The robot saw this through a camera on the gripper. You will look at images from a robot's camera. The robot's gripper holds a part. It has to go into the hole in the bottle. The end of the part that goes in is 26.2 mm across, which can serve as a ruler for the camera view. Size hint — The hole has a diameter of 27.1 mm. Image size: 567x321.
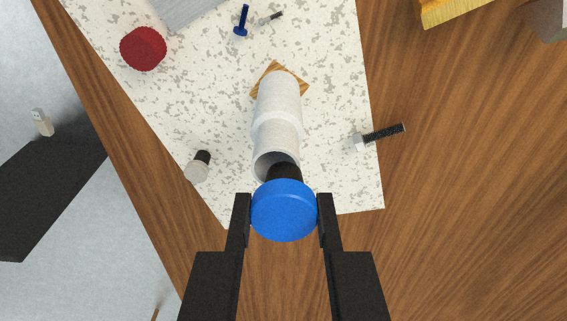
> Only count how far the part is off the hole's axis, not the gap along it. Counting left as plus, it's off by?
-6 mm
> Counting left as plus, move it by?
6 mm
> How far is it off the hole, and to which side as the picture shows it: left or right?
6 mm to the right
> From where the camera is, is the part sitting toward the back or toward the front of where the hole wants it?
back
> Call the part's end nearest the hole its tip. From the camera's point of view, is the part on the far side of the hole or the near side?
The far side
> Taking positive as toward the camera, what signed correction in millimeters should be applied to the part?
+5 mm
